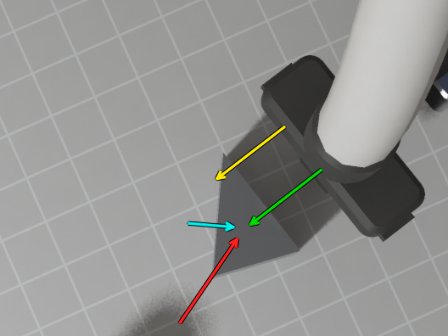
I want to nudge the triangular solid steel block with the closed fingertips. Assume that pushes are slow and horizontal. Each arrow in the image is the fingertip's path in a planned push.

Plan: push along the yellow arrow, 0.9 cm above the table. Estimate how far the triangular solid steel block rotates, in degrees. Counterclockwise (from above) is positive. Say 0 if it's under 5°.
21
